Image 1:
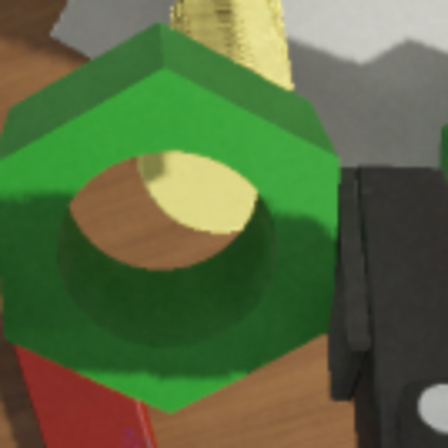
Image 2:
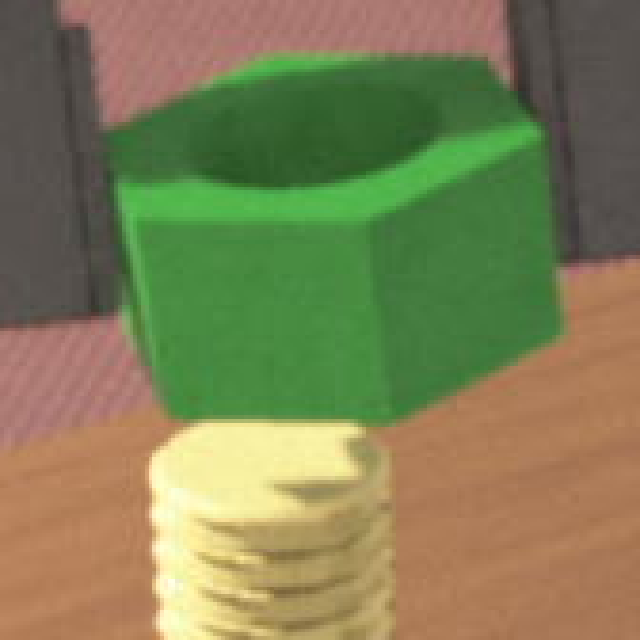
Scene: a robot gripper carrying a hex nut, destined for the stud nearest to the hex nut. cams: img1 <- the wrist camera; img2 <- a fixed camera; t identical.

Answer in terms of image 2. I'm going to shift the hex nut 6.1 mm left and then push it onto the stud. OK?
Not yet. Swing the hex nut's back end 5.8° right, pivoting on its leading end. Then make that move, and slide it straight on.
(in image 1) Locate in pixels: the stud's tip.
x=218, y=160
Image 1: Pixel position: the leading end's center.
x=161, y=184
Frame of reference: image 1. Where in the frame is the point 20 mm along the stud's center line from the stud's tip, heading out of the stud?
x=214, y=232
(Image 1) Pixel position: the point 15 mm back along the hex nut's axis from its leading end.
x=166, y=245
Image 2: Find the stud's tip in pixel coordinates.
x=270, y=459
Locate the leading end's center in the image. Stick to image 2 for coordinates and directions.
x=341, y=335
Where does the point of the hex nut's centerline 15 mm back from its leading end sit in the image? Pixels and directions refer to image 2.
x=317, y=159
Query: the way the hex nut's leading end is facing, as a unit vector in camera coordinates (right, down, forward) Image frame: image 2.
[0.13, 0.83, 0.54]
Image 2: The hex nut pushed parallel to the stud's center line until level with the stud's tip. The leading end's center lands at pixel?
x=345, y=457
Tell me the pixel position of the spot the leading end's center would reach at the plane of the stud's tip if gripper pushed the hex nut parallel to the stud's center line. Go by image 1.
x=168, y=150
